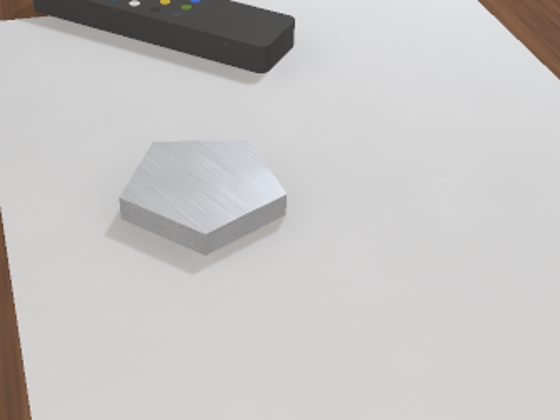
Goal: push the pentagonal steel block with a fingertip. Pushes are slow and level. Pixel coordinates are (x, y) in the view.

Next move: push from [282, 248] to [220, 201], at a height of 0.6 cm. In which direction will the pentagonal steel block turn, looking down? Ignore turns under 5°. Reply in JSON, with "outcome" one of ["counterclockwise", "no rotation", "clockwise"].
{"outcome": "no rotation"}
